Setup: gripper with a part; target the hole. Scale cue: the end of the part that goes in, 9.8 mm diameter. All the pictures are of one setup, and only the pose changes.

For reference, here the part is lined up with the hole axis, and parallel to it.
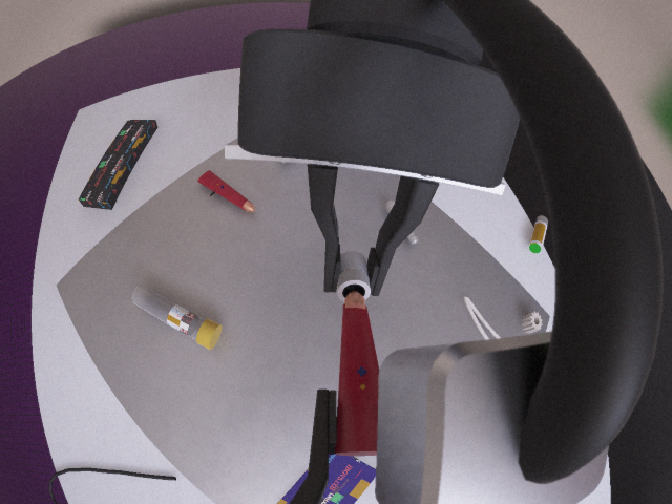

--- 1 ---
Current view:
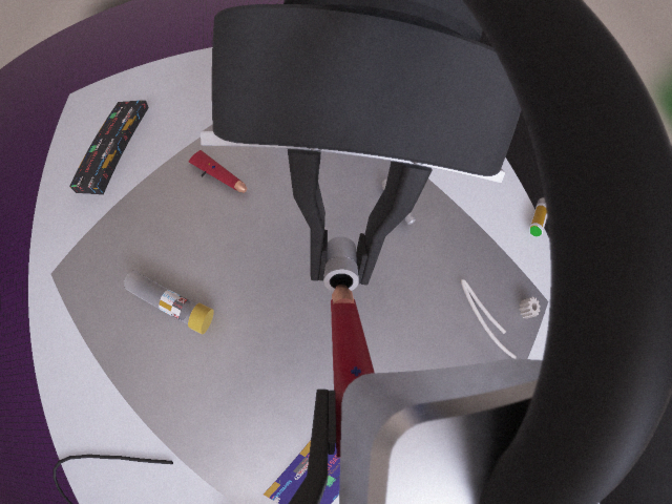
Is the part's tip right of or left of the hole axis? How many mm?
0 mm
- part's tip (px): (341,288)
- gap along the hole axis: 2 mm

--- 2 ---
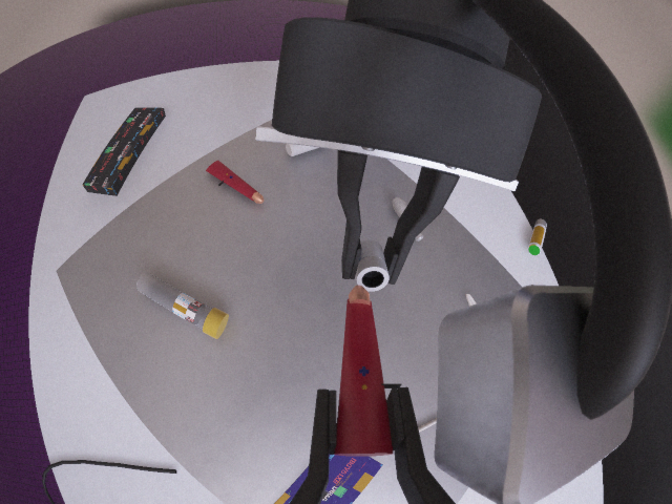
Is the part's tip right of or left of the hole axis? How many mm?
left, 7 mm
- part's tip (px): (358,288)
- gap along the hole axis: 7 mm

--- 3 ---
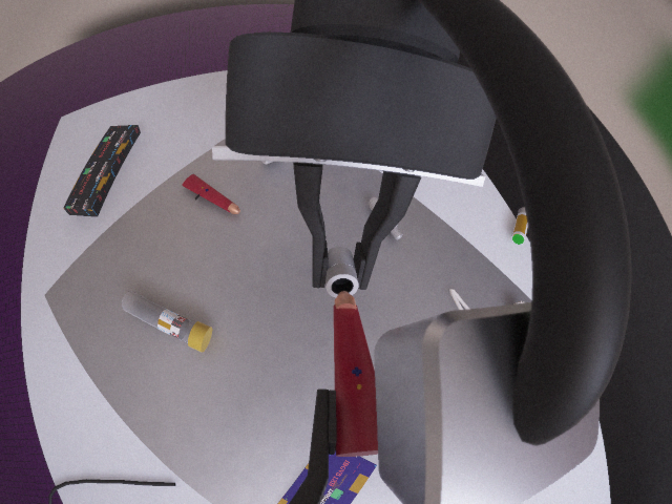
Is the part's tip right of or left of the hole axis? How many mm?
0 mm
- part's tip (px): (343,294)
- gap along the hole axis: 6 mm

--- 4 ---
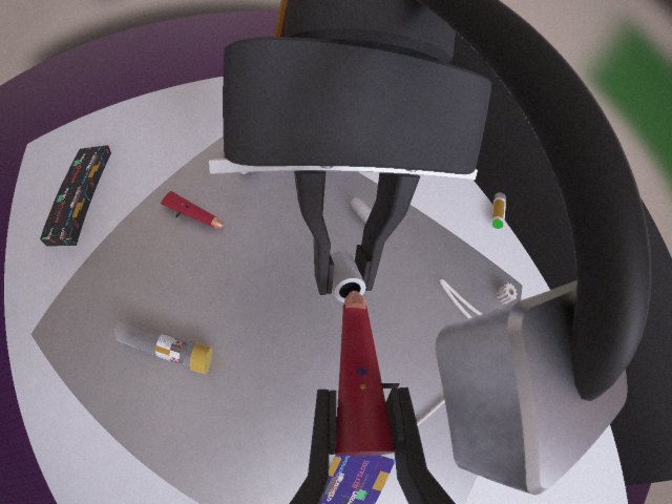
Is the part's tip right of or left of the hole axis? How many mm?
right, 1 mm
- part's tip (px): (354,294)
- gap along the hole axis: 5 mm

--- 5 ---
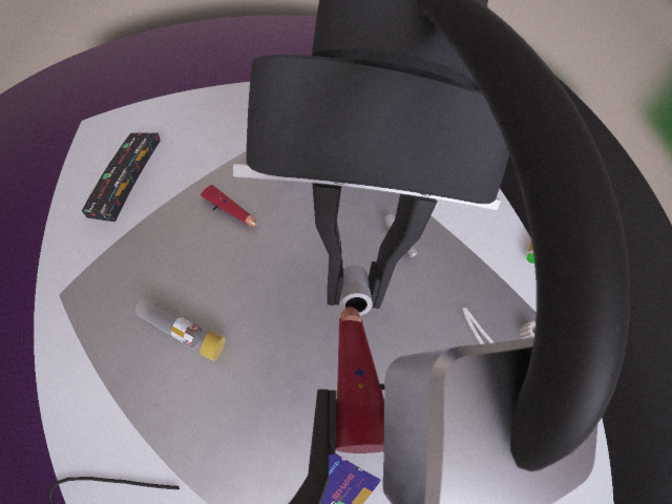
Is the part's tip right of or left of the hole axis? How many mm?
left, 4 mm
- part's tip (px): (349,310)
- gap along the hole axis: 2 mm

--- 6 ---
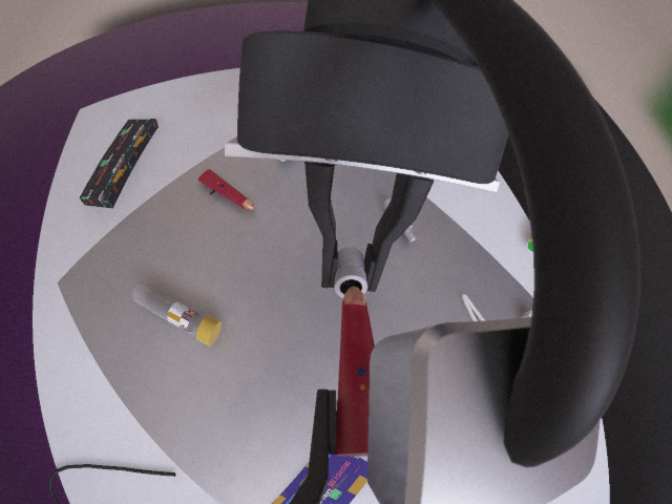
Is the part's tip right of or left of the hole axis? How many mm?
right, 1 mm
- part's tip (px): (353,290)
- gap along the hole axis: 5 mm

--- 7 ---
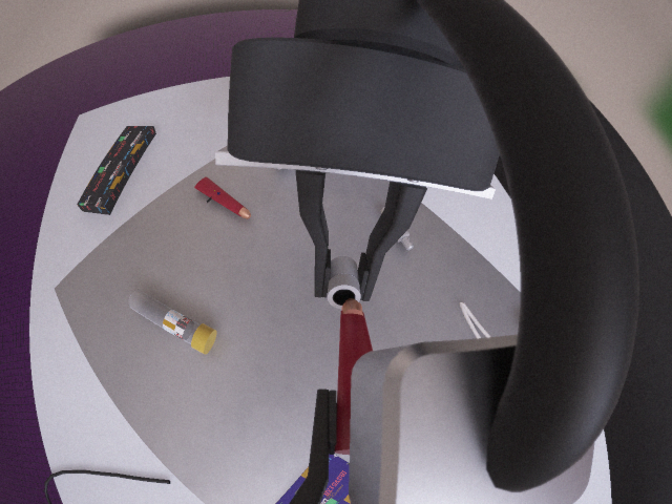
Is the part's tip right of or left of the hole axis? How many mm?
right, 3 mm
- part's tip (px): (351,302)
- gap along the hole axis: 0 mm
